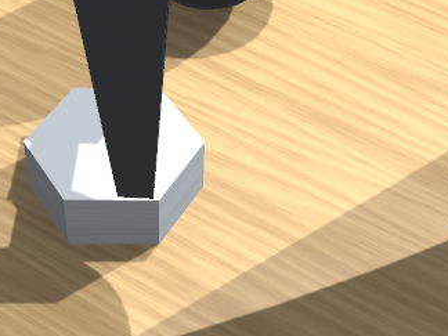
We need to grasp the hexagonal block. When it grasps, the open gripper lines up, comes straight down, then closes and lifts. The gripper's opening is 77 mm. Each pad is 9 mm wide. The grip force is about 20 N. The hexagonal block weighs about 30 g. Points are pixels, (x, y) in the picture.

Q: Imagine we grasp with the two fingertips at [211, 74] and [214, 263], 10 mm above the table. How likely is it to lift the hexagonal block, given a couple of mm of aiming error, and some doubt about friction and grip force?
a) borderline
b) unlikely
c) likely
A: b
